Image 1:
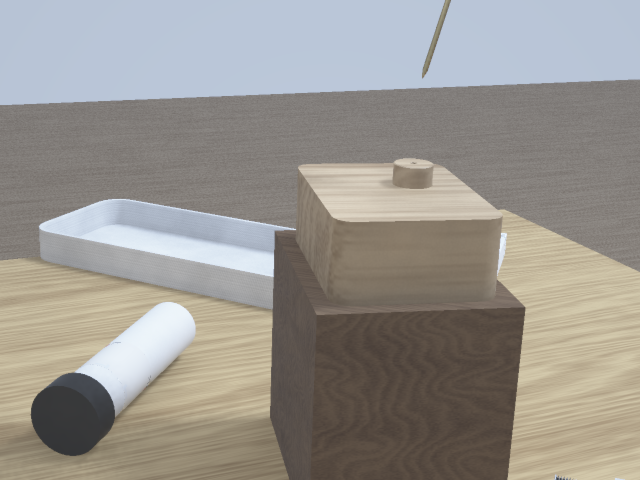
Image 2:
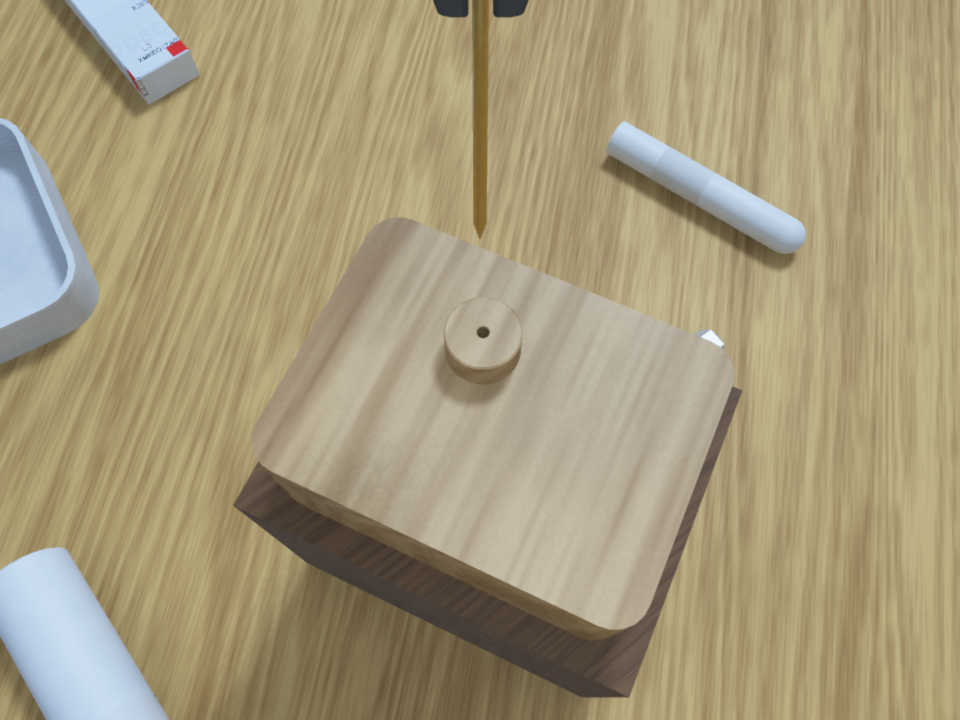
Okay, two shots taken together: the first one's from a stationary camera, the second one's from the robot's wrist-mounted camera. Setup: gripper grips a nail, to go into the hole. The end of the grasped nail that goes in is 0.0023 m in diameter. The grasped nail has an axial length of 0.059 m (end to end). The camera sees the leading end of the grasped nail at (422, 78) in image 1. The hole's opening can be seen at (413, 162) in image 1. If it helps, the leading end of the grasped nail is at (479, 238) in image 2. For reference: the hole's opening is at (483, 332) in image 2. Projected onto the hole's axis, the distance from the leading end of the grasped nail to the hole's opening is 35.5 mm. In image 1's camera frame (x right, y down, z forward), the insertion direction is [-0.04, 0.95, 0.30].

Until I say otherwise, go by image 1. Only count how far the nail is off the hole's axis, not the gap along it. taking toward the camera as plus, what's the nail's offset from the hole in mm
-2.0 mm
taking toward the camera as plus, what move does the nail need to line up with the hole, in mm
+2.0 mm
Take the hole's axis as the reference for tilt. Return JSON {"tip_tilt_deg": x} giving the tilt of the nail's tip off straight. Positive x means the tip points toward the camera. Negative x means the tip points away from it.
{"tip_tilt_deg": 13}
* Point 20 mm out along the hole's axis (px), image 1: (416, 116)
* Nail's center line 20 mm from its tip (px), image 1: (437, 31)
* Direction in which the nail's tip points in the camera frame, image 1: [-0.31, 0.95, 0.10]
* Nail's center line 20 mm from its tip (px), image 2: (480, 140)
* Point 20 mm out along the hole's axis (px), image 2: (483, 289)
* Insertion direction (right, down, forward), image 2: [0.00, 0.37, 0.93]
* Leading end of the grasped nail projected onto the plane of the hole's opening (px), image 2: (480, 322)
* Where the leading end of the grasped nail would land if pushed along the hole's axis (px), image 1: (416, 162)
